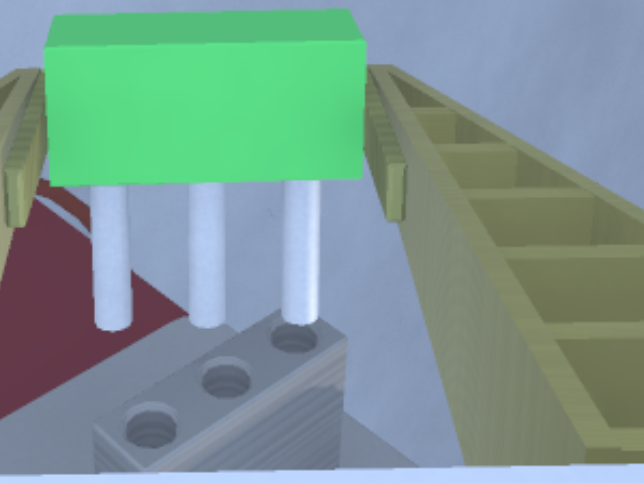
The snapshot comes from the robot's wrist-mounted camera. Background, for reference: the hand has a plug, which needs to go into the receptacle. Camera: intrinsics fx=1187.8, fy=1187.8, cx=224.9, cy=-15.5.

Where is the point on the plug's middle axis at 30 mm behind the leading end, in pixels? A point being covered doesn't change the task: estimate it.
(204, 99)

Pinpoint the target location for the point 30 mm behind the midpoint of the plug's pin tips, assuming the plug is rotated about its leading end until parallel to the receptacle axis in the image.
(209, 114)

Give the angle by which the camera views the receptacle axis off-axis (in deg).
48 degrees

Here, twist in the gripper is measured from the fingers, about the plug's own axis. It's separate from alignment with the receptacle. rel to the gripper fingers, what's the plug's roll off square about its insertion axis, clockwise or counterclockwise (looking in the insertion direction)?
counterclockwise

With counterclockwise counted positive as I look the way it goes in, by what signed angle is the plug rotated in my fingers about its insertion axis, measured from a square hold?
2°

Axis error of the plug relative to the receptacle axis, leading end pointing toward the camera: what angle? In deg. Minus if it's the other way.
8

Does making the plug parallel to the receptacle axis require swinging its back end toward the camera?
Yes

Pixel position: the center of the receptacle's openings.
(226, 376)

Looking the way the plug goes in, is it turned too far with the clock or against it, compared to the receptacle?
With it

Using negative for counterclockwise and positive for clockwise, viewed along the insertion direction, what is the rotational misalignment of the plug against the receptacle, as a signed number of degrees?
+39°

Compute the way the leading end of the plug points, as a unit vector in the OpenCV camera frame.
[0.01, 0.96, 0.27]

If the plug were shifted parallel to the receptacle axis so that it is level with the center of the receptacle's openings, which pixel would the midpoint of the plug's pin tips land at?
(207, 337)

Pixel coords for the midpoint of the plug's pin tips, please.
(207, 318)

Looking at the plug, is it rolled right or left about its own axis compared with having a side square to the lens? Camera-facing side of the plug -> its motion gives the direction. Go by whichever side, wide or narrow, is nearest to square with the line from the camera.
Right

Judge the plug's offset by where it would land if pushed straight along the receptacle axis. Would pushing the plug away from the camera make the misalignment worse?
Yes

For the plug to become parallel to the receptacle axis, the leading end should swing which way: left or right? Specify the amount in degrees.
Left, 1 degree
